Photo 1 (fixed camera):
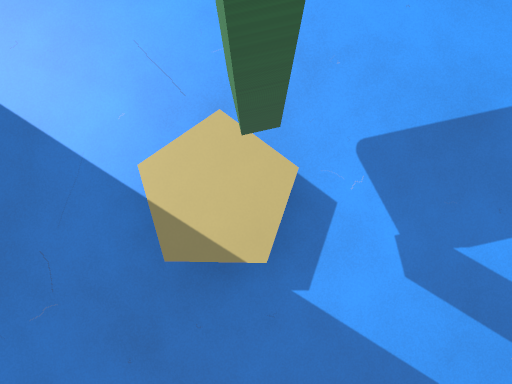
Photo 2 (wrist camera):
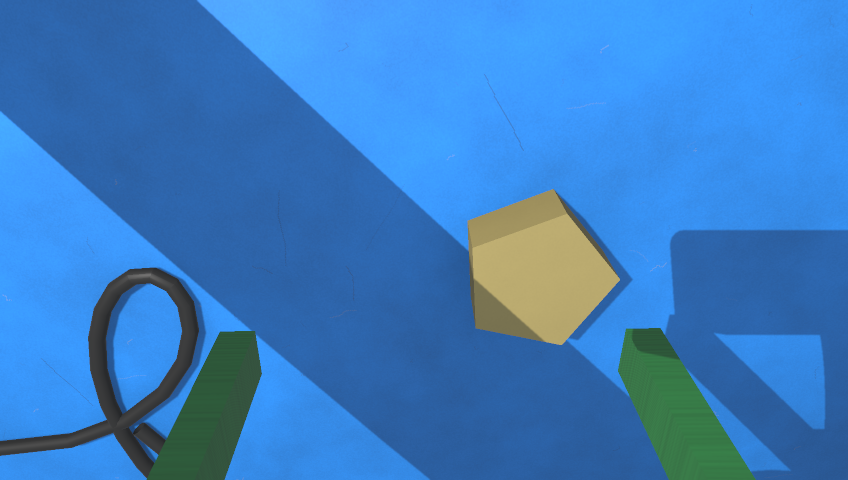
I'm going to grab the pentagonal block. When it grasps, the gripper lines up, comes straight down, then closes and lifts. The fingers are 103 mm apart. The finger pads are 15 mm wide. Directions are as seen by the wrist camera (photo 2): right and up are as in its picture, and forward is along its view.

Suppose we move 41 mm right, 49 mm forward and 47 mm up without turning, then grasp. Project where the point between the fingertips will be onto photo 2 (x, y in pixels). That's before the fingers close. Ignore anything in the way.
(547, 196)

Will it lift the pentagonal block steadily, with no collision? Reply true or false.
false
